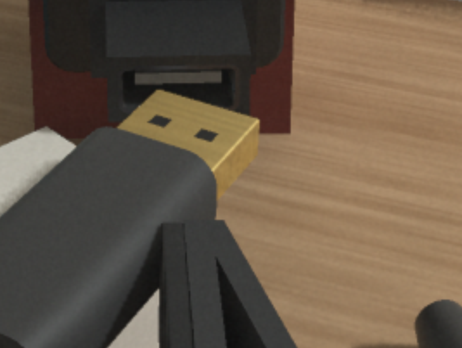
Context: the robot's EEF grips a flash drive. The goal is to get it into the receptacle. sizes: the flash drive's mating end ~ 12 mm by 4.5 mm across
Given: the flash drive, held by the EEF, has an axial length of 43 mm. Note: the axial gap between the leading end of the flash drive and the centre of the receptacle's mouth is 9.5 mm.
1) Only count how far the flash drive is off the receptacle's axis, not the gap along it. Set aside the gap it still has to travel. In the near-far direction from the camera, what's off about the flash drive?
It's too near the camera.
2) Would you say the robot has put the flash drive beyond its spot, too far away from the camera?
No
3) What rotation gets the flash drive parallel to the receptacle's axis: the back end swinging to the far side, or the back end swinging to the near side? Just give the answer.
Far side
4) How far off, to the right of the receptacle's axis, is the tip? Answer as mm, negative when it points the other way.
2.7
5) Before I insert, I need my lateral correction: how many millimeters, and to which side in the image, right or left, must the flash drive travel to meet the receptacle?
2.7 mm, left
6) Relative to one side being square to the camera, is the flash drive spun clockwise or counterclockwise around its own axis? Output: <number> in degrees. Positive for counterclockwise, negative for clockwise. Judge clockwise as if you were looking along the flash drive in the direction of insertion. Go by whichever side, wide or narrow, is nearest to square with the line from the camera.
34
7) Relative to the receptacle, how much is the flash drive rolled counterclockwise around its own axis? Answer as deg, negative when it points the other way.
-1
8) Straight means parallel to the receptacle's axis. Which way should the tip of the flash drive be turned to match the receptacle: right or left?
Left
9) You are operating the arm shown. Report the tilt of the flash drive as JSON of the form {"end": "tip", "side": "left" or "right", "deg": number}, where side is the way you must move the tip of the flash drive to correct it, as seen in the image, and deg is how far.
{"end": "tip", "side": "left", "deg": 30}
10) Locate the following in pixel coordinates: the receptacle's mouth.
[178, 88]
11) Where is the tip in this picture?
[207, 121]
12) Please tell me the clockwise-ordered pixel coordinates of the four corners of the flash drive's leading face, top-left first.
[157, 87], [260, 118], [258, 155], [156, 124]
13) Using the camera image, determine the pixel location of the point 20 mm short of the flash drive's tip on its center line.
[112, 218]
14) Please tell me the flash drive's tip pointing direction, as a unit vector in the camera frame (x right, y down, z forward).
[0.50, -0.35, 0.79]
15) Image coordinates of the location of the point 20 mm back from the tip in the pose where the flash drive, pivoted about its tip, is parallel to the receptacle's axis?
[221, 238]
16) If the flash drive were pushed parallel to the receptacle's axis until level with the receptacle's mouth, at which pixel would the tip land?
[201, 74]
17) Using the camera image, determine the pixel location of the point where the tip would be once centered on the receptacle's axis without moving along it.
[183, 135]
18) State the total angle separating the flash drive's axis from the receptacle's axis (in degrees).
30
